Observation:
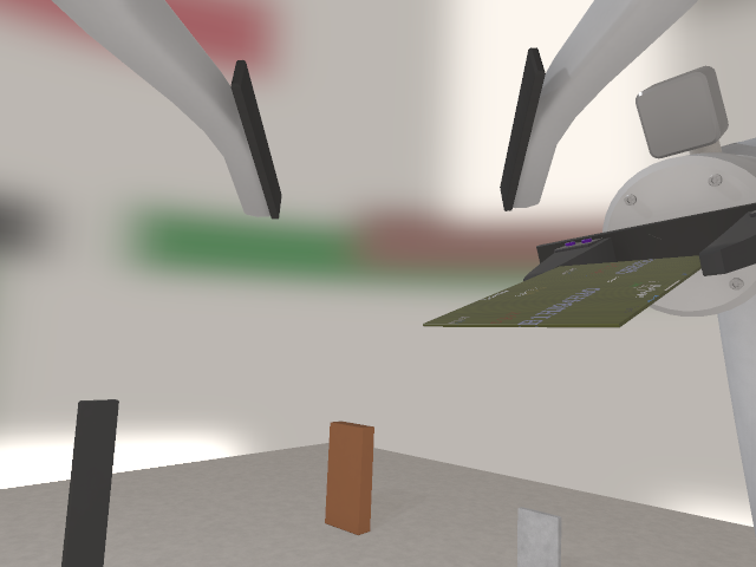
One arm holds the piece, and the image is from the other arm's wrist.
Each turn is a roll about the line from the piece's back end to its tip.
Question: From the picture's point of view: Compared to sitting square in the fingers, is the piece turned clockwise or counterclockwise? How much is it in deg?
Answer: clockwise, 4°
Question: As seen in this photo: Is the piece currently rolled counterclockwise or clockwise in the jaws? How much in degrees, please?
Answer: clockwise, 4°
